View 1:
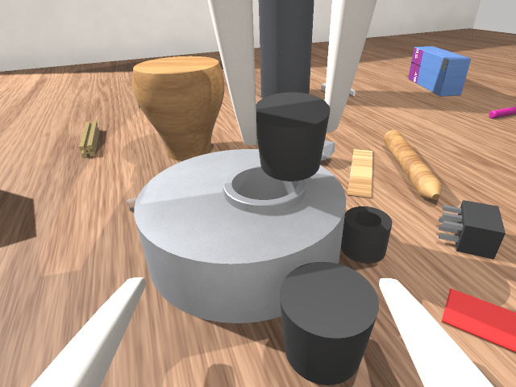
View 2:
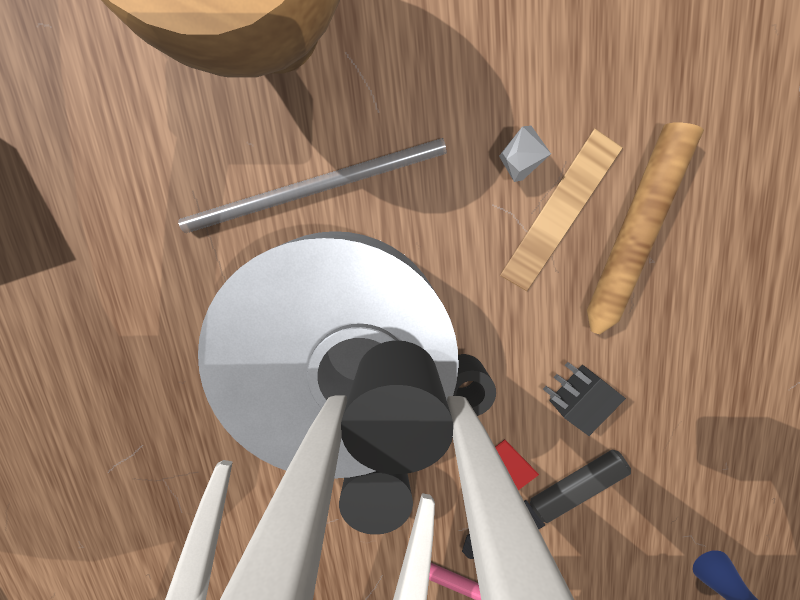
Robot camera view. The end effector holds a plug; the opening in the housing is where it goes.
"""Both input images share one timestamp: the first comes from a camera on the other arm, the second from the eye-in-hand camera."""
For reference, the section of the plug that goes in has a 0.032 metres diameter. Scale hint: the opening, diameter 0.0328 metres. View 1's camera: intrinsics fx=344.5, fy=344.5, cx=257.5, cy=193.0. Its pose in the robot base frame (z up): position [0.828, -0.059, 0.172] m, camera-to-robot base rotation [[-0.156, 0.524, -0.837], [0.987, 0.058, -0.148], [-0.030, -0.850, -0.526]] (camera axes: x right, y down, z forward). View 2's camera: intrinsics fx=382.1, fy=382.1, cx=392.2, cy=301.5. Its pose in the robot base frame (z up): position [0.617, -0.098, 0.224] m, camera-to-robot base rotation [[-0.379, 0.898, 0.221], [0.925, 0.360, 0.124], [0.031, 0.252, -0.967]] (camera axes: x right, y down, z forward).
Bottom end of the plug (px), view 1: (290, 162)
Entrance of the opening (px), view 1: (264, 182)
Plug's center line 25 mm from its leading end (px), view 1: (291, 118)
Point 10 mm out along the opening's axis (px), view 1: (264, 164)
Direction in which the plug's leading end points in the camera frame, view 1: [0.04, 0.76, 0.65]
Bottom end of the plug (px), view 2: (397, 375)
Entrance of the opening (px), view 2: (359, 377)
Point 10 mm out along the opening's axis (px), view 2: (358, 389)
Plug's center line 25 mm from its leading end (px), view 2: (397, 421)
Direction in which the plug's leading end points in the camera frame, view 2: [0.01, -0.39, 0.92]
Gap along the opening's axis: 6.7 mm
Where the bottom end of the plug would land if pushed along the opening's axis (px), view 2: (396, 368)
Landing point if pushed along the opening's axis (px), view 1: (289, 174)
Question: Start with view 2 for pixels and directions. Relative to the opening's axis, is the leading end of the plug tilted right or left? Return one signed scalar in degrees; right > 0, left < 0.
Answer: 2.2
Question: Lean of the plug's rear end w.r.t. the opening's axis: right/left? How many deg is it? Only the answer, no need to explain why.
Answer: Left, 2.2°
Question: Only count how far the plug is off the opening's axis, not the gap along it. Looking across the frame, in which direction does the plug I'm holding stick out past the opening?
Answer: To the right.
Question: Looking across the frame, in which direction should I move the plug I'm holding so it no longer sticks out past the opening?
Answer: To the left.
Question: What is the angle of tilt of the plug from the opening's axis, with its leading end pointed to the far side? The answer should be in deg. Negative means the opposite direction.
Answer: -8.5
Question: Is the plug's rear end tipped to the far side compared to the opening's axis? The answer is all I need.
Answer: Yes
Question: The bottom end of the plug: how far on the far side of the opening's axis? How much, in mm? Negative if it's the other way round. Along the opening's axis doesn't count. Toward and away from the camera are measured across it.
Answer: -4.1
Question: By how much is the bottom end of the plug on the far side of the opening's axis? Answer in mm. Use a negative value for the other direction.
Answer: -4.1
